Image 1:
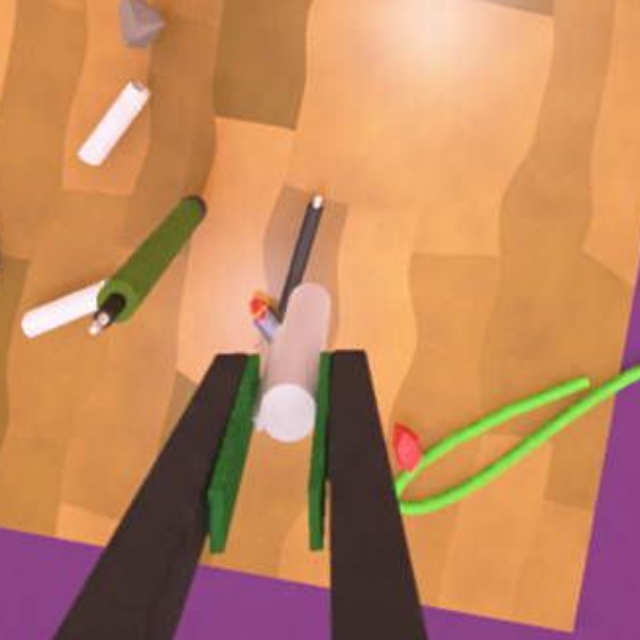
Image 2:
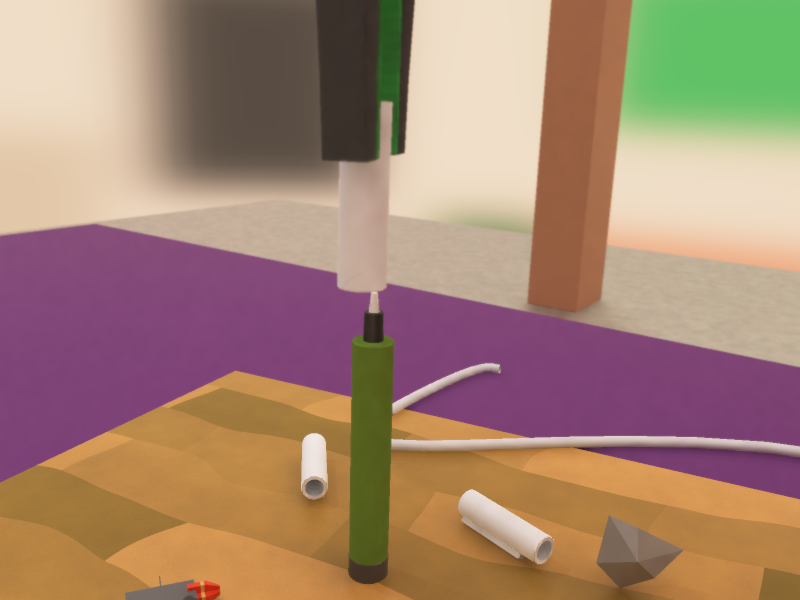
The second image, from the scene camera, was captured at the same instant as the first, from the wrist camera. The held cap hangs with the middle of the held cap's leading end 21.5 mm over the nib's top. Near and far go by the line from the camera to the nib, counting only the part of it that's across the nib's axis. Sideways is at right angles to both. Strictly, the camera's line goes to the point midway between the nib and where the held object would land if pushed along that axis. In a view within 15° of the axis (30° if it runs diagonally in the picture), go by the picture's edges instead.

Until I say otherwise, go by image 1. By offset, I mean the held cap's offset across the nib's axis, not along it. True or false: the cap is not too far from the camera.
True

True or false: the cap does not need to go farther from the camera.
False

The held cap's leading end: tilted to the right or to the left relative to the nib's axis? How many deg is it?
1 degree right
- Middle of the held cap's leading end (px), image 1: (309,302)
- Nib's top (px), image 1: (93,330)
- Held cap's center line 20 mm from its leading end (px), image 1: (302,342)
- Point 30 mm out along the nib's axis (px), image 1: (44,390)
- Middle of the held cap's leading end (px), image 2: (361,287)
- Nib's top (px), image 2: (374,292)
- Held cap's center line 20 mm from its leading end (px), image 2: (363,209)
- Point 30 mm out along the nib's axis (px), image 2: (376,210)
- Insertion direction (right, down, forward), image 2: [-0.03, 0.97, 0.26]
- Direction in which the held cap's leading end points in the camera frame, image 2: [-0.04, 0.97, 0.23]
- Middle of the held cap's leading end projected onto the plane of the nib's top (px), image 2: (360,366)
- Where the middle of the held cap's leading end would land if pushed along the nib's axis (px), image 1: (314,270)

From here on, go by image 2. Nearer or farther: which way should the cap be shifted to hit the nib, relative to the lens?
Farther

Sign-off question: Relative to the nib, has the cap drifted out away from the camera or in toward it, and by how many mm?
In toward the camera, 78 mm
